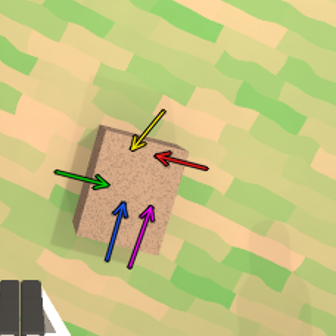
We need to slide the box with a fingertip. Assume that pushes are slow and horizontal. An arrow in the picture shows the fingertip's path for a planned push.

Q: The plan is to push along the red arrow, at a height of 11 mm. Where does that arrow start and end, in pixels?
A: From [206, 168] to [156, 155]

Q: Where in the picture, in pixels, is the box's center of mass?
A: [128, 188]

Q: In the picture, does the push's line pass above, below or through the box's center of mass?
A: Above it

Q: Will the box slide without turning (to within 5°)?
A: No.
